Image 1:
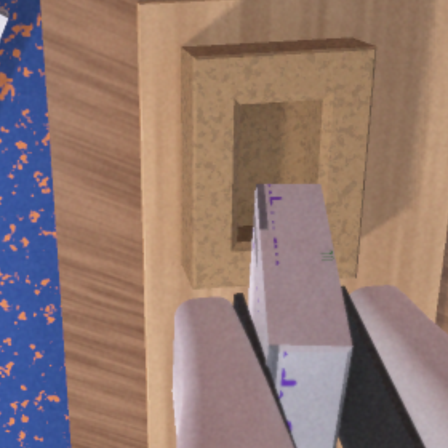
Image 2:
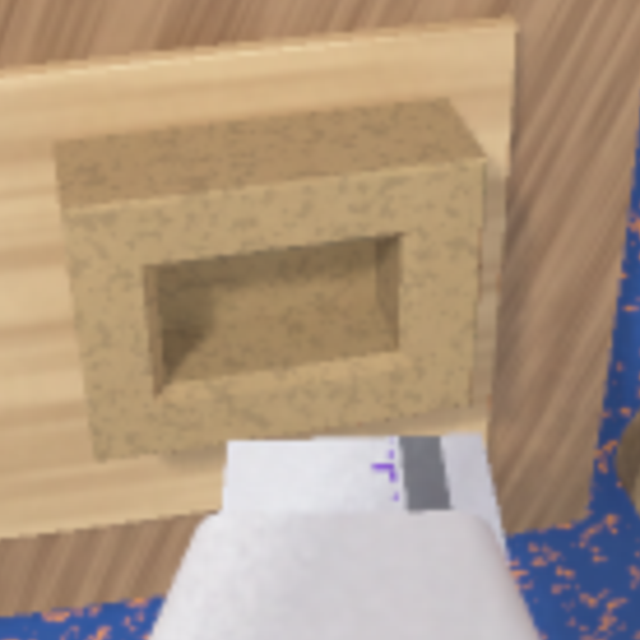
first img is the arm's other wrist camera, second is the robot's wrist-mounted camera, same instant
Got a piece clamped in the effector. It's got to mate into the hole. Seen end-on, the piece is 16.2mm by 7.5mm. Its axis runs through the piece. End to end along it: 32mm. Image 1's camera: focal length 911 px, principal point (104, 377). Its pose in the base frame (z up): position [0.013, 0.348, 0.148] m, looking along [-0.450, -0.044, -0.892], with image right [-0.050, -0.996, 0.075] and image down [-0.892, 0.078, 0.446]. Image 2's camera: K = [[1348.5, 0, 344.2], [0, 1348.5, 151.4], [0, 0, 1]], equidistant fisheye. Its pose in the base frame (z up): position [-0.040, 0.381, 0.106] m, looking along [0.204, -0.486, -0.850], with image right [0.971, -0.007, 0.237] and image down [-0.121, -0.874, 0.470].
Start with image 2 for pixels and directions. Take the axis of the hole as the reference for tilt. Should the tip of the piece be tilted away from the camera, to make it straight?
No

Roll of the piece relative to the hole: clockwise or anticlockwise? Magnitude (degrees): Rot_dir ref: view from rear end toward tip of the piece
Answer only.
0°

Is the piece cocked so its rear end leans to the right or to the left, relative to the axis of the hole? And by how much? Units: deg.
Left, 9°

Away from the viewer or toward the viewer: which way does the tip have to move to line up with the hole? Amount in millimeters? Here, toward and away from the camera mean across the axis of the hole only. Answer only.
Away, 6.7 mm

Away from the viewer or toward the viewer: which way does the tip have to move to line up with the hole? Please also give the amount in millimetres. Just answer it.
Away, 6.7 mm
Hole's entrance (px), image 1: (280, 175)
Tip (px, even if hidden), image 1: (282, 241)
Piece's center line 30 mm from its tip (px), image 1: (300, 401)
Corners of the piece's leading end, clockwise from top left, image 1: (259, 185), (316, 185), (304, 294), (251, 293)
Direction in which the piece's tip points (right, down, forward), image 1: [0.09, -0.63, 0.77]
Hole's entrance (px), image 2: (284, 319)
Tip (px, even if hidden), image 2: (356, 483)
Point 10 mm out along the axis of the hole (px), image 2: (309, 392)
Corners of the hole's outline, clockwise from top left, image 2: (156, 275), (405, 243), (401, 358), (167, 392)
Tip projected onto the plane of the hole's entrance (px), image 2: (272, 254)
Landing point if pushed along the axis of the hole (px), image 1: (235, 183)
